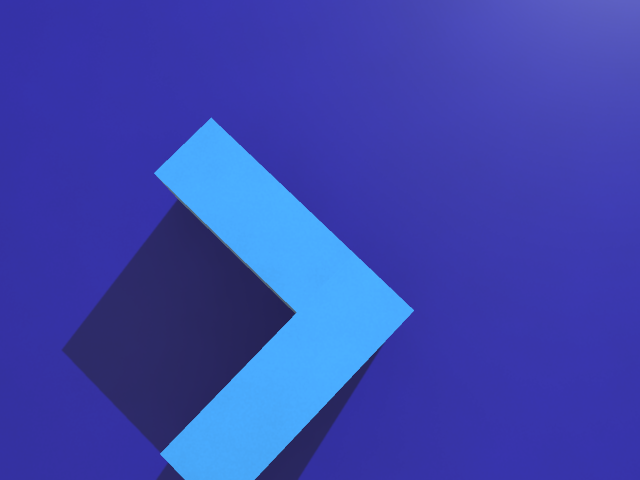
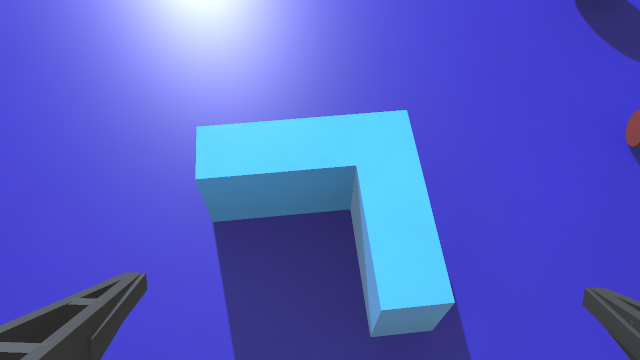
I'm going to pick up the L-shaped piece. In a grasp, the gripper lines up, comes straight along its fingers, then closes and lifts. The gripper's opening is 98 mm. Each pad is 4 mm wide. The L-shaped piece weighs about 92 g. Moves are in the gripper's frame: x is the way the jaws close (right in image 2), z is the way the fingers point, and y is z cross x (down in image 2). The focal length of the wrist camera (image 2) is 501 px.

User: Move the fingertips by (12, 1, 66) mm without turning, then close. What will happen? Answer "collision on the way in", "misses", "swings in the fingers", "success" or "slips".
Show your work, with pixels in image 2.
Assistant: Open fingertips: (247, 202) and (525, 211)
Their height above the table: 28 mm
Way in: clear.
The fingers overlap it by 11 mm from their tips.
Width at the pads: 23 mm
Once gripped, the pads press on it about 5° from head-on.
Weight: about 92 g
Center of mass: (339, 198)
The pads can hold that.
Answer: success

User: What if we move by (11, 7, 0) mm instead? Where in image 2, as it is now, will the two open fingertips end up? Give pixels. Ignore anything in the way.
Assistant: (196, 309) and (627, 323)

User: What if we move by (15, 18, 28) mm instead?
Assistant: (236, 296) and (578, 307)

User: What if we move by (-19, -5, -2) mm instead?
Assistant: (56, 264) and (503, 278)

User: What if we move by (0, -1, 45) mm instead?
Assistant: (197, 213) and (511, 223)
